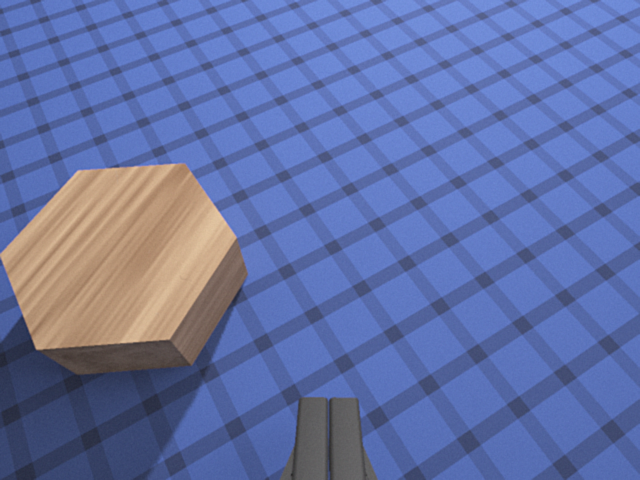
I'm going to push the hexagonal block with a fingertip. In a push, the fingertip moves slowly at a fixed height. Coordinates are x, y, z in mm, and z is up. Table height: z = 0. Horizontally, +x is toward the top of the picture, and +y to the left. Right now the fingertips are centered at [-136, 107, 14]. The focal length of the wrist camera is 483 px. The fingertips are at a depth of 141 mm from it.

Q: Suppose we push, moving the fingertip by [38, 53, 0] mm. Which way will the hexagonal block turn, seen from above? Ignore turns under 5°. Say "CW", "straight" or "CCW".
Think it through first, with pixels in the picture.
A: The push goes from [328, 409] to [168, 291].
In the picture, it goes mostly left.
The center of mass is at [133, 265].
The push's line passes through the center of mass.
Pushing left, through the center of mass, slides it with almost no turn.
Answer: straight

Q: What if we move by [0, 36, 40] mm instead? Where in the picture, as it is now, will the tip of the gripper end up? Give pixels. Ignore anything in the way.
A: [165, 372]
